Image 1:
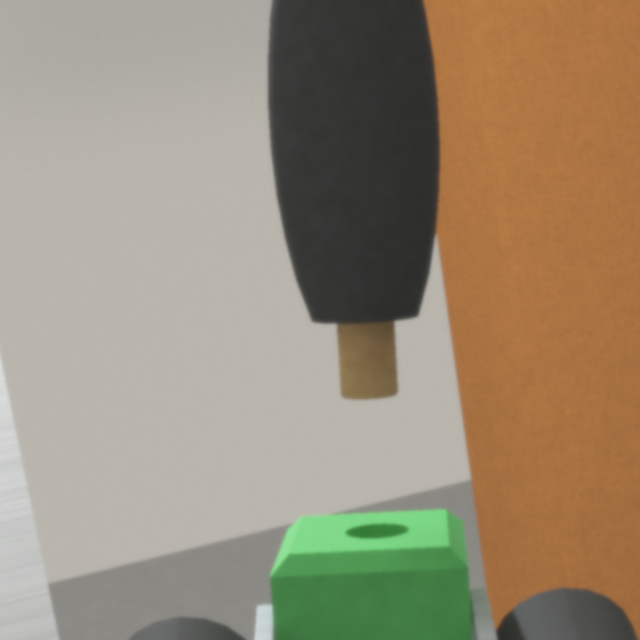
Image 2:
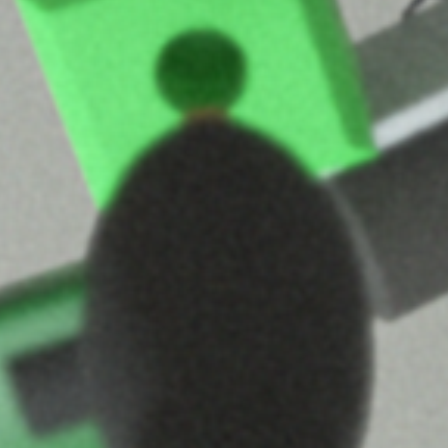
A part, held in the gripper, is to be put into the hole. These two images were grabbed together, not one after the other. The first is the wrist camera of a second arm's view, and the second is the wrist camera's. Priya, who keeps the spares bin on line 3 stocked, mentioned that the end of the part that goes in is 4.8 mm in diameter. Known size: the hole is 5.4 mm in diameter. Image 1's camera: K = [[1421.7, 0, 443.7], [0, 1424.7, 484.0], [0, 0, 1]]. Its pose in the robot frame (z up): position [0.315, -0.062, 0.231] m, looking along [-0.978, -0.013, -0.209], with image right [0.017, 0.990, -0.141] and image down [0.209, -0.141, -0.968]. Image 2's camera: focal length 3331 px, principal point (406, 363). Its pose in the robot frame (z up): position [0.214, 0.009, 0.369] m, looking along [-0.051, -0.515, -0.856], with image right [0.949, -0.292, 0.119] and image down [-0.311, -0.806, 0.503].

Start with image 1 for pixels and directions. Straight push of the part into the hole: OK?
Yes. It's lined up and straight, so push it straight in.
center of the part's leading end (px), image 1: (369, 395)
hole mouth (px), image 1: (377, 530)
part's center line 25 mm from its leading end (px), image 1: (351, 80)
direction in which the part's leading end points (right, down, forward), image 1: [0.05, 0.98, 0.21]
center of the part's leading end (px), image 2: (209, 150)
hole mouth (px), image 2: (201, 73)
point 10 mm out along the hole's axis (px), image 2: (208, 140)
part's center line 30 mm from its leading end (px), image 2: (233, 404)
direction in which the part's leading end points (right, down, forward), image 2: [-0.09, -0.42, 0.90]
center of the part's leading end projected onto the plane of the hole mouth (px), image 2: (201, 73)
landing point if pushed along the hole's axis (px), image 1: (377, 530)
